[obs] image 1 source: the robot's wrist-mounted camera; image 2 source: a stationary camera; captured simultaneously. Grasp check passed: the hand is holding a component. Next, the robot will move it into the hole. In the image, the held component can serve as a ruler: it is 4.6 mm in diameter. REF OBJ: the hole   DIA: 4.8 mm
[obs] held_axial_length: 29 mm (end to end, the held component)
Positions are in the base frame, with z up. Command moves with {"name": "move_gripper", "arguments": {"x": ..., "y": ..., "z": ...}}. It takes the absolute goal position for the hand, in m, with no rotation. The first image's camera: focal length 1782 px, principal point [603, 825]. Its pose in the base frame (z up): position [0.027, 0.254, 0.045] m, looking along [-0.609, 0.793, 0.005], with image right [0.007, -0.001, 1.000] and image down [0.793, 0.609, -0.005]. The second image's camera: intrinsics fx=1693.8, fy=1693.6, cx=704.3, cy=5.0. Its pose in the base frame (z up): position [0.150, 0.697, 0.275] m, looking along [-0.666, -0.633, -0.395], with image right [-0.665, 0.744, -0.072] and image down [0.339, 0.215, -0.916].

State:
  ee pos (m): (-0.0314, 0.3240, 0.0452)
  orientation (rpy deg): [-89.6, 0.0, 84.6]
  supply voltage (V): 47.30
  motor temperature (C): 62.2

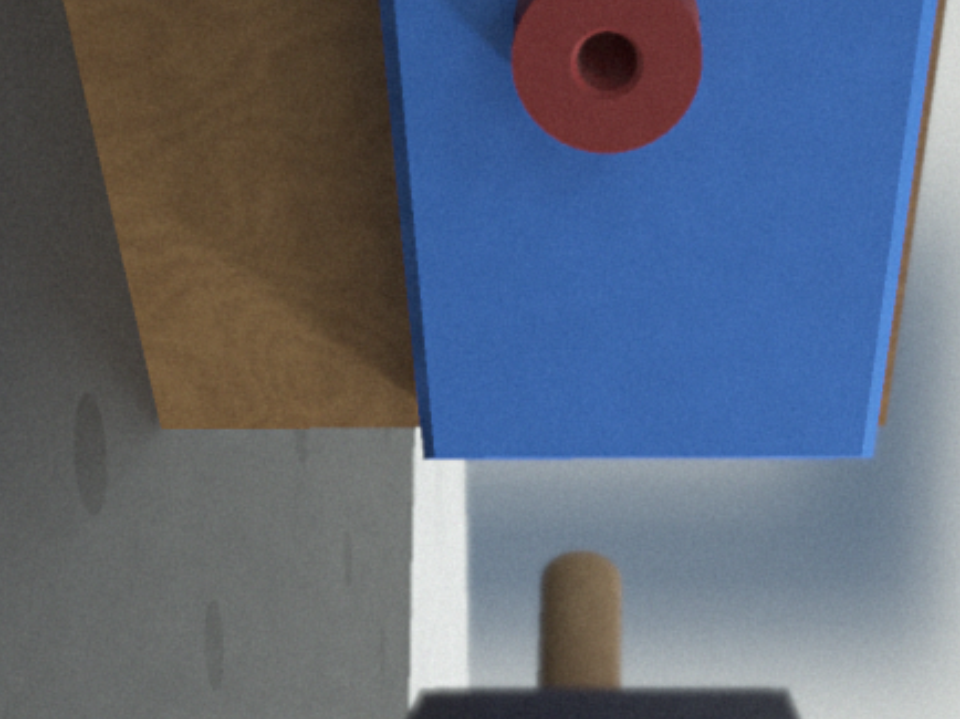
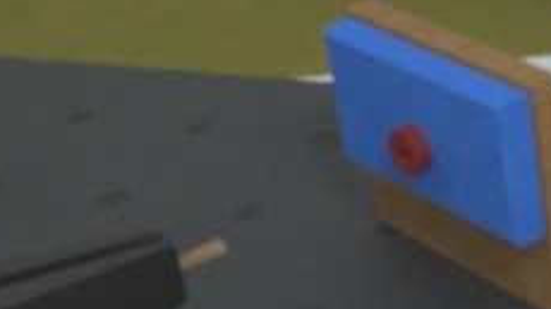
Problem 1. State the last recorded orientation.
[-89.6, 0.0, 84.6]
